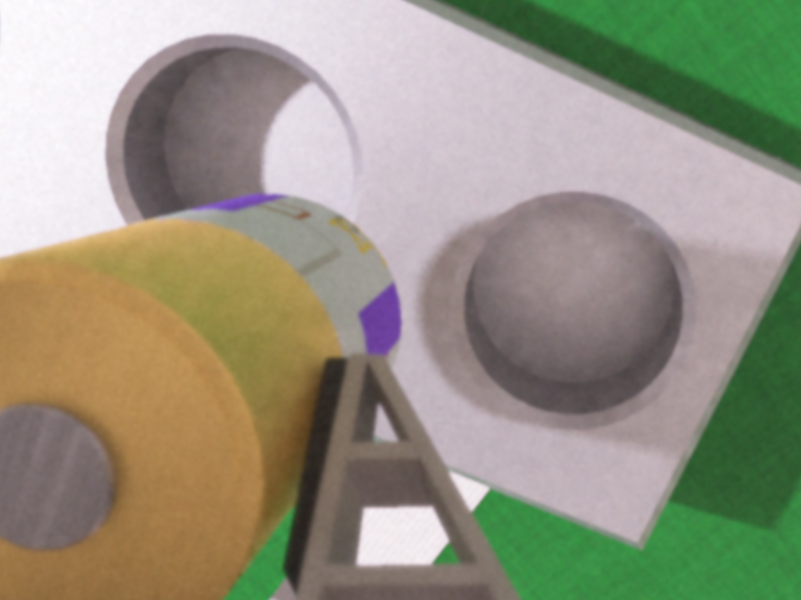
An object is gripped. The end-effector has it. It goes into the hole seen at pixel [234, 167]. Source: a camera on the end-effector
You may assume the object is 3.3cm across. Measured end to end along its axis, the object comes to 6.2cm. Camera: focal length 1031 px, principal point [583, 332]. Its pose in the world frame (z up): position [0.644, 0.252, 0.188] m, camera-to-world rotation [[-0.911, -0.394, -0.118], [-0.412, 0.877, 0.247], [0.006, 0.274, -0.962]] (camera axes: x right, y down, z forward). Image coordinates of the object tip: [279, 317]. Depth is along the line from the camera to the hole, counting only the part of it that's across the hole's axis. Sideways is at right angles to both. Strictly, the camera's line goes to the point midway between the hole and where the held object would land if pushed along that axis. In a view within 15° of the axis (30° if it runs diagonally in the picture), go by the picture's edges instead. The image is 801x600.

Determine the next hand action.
Swing the object's rear end 4° down in the image, pivoting on its tip. Shift the object 21.1 mm up in the image and 3.1 mm farther from the camera. Then push it straight in.
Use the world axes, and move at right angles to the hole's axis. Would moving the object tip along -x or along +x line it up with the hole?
+x
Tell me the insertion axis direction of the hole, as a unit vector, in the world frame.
[0.00, 0.00, -1.00]
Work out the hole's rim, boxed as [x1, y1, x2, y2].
[118, 47, 350, 279]
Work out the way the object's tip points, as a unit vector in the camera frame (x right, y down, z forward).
[0.00, -0.21, 0.98]
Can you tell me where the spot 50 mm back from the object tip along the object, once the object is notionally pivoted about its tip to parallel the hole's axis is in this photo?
[118, 466]
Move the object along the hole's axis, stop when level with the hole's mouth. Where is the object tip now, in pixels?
[327, 271]
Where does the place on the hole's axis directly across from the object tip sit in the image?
[164, 193]
